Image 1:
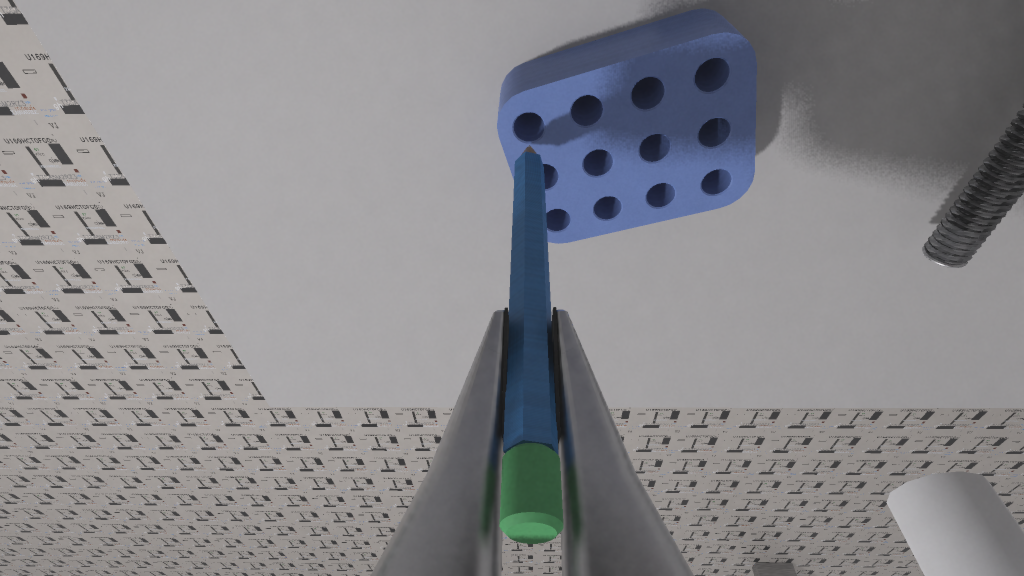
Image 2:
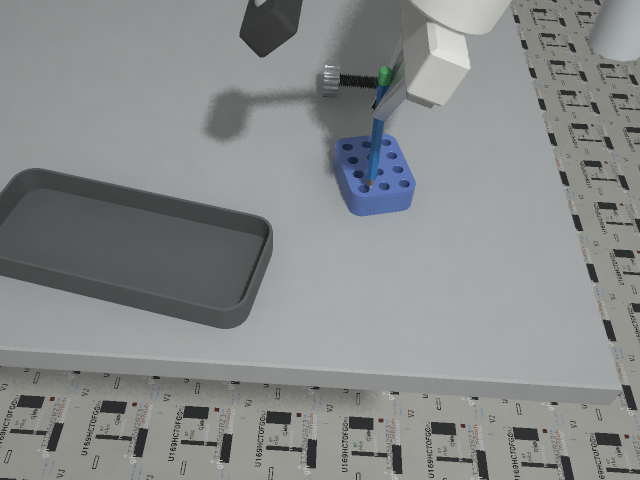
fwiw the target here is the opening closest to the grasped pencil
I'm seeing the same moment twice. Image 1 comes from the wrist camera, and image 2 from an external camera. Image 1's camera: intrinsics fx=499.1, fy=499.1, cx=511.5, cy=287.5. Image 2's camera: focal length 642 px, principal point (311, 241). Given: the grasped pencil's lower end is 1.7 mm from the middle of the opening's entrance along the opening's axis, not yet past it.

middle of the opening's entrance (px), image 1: (529, 127)
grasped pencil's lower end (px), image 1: (529, 146)
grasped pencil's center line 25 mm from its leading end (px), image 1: (529, 184)
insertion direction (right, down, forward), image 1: [0.02, -0.68, 0.73]
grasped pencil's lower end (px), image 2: (370, 187)
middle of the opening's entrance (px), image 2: (363, 188)
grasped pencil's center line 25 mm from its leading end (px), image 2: (372, 167)
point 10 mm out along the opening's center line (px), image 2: (364, 180)
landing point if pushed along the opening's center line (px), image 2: (370, 188)
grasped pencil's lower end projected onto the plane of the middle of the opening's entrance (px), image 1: (529, 144)
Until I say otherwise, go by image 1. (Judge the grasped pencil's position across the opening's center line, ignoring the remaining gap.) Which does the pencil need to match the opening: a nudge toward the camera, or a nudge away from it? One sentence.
It needs a nudge toward the camera.
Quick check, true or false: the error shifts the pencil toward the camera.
False
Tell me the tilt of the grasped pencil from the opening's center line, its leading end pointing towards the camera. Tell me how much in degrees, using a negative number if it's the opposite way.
-1
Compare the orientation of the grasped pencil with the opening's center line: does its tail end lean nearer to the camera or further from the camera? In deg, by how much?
1° nearer
